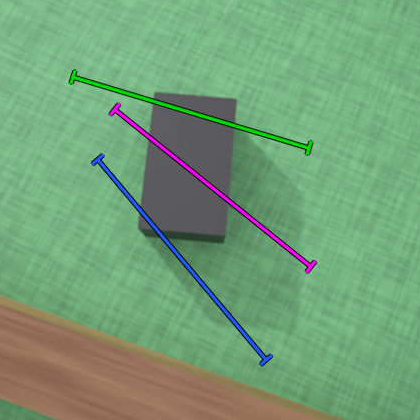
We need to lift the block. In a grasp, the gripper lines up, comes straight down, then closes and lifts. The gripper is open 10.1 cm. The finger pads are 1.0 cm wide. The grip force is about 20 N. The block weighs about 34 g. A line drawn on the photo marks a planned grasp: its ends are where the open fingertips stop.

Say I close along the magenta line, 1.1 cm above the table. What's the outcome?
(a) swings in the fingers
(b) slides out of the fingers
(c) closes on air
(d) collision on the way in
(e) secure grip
e
